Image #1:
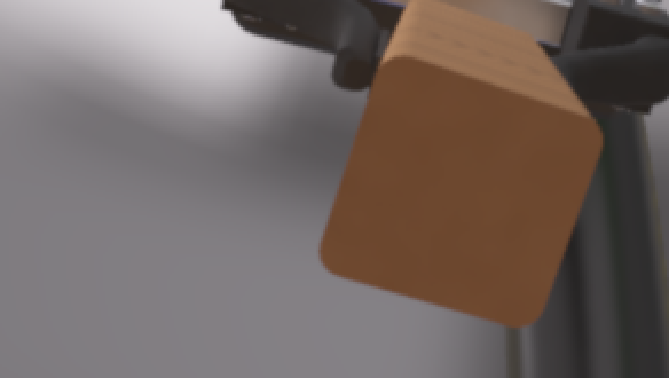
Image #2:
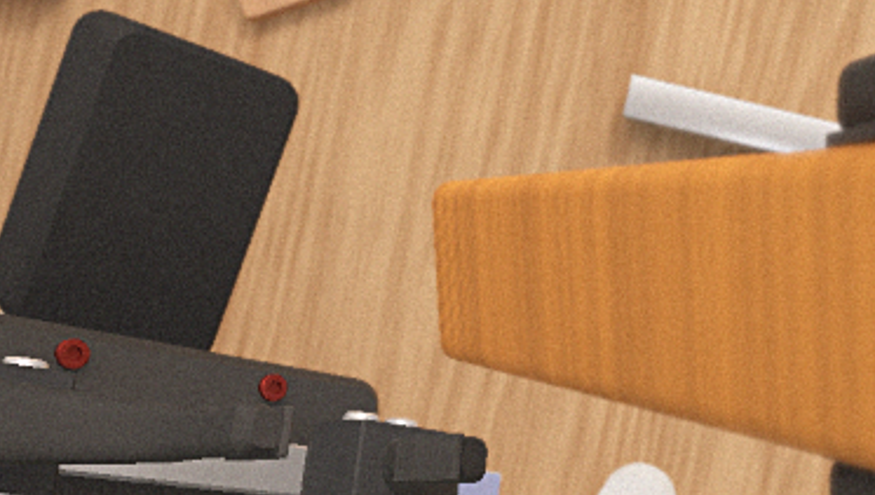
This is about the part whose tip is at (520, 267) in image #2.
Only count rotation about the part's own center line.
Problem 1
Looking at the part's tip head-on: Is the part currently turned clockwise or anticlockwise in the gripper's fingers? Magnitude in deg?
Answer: clockwise, 5.0°
